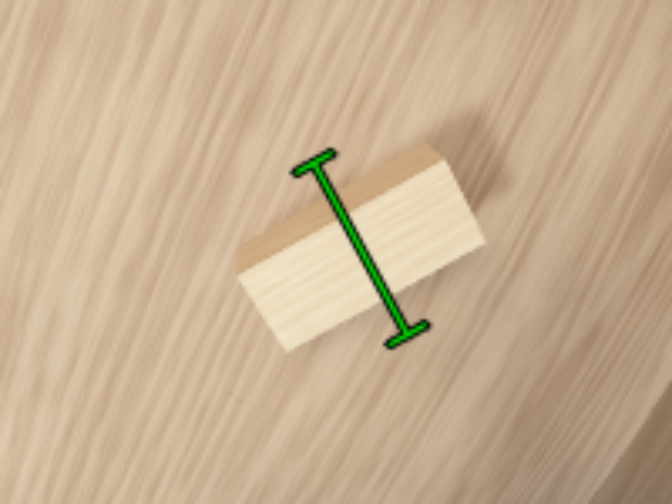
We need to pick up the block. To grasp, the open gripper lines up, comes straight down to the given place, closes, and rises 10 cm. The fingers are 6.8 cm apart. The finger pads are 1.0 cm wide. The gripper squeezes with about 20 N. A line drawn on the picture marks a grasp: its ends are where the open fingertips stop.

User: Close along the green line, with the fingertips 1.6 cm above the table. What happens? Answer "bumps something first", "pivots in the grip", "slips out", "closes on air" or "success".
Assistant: success
